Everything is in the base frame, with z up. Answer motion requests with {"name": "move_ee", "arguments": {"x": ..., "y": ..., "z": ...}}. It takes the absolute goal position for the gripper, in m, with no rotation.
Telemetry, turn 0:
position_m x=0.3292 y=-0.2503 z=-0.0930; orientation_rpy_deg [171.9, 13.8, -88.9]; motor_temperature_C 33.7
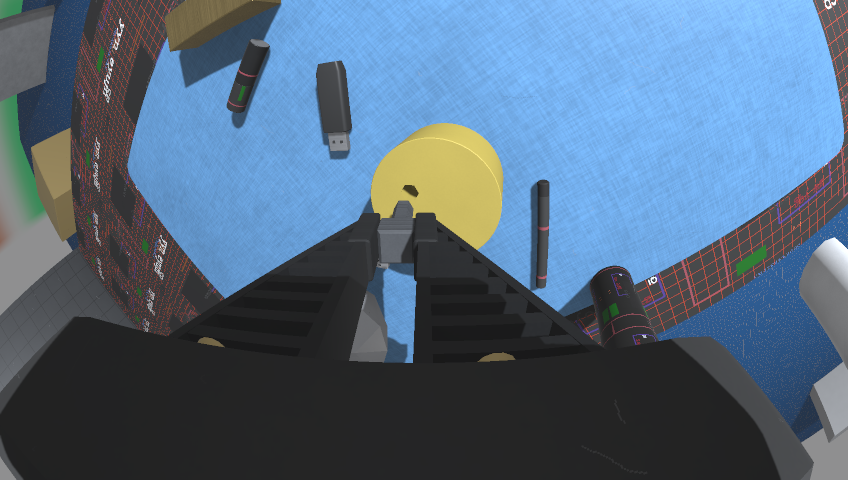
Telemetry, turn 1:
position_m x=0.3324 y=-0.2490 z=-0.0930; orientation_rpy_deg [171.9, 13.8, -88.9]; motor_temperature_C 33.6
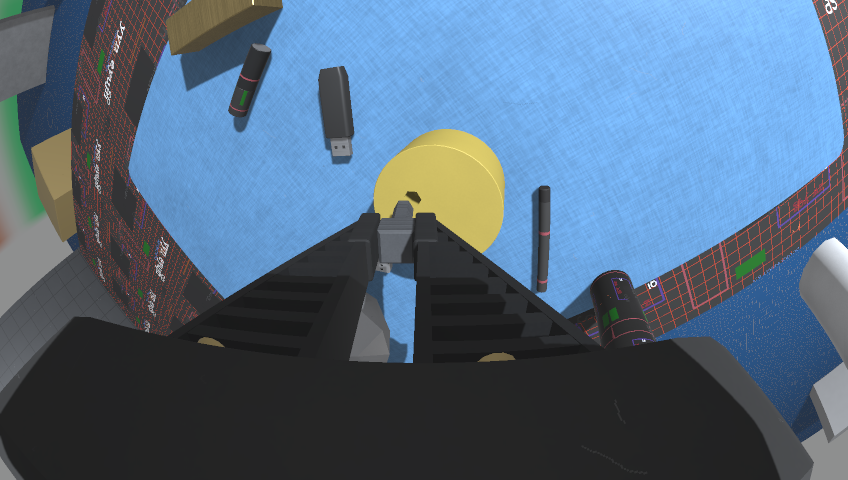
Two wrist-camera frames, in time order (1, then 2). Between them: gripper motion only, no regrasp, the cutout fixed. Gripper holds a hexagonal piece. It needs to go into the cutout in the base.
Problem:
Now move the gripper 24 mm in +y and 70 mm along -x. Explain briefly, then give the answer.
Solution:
Now at x=0.3324 y=-0.2490 z=-0.0930
Move by x=-0.0700 y=0.0240 z=0.0000
x: 0.3324 - 0.0700 = 0.2624
y: -0.2490 + 0.0240 = -0.2250
z: -0.0930 + 0.0000 = -0.0930
=> {"name": "move_ee", "arguments": {"x": 0.2624, "y": -0.2250, "z": -0.0930}}

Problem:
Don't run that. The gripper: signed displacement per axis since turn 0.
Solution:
x=0.0032 y=0.0013 z=0.0000

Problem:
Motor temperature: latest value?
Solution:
33.6 C
